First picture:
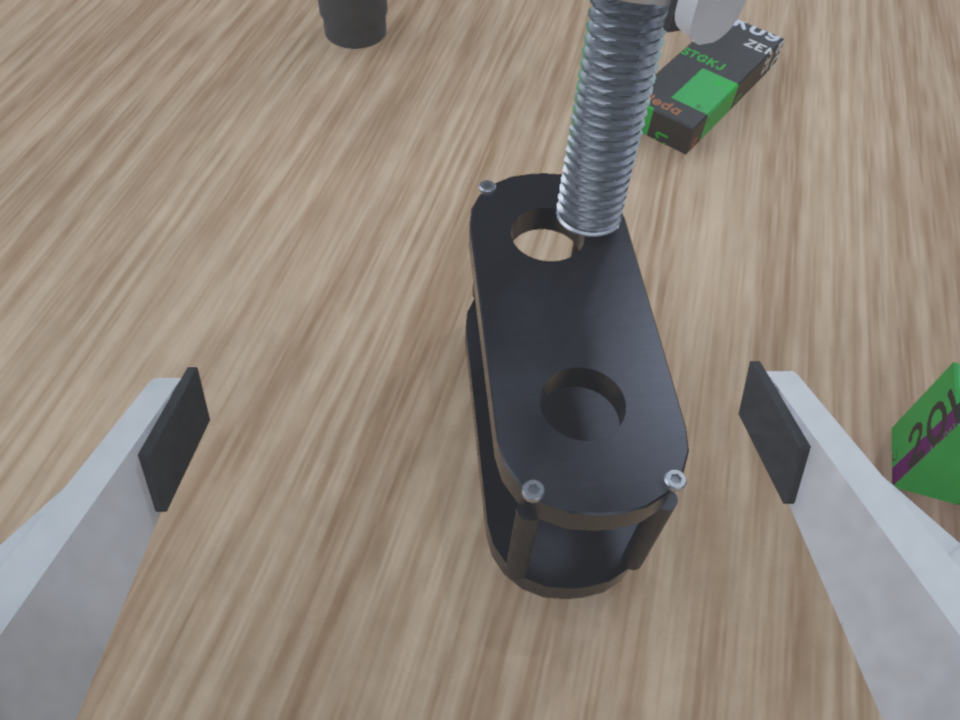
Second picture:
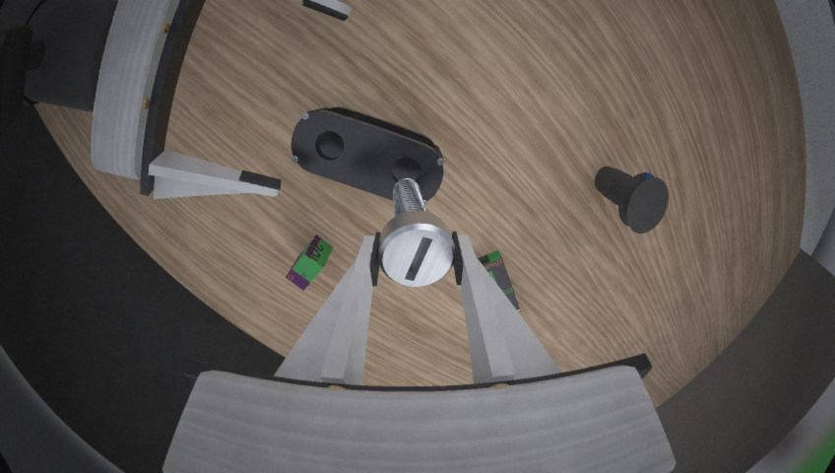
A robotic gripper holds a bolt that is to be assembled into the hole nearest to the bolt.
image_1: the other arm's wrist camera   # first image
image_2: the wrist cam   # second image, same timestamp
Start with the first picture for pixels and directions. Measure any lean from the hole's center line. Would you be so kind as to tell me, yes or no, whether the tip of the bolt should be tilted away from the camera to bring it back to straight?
Yes

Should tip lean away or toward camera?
away

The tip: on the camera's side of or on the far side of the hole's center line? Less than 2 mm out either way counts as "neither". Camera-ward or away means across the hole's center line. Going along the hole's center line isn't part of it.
far side
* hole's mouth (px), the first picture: (547, 233)
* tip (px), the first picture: (587, 217)
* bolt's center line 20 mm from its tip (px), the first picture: (602, 145)
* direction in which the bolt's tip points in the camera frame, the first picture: [-0.06, 0.66, 0.75]
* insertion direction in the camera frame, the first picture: [-0.04, 0.58, 0.81]
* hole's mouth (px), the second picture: (406, 171)
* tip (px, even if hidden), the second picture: (406, 190)
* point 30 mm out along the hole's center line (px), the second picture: (404, 188)
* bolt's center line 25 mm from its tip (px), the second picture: (409, 208)
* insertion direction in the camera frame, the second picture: [-0.01, -0.45, 0.89]
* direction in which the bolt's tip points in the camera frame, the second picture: [-0.10, -0.50, 0.86]
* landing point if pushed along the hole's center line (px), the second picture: (406, 189)
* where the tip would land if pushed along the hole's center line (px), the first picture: (587, 220)

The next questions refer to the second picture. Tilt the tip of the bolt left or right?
Right

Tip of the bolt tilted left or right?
Left
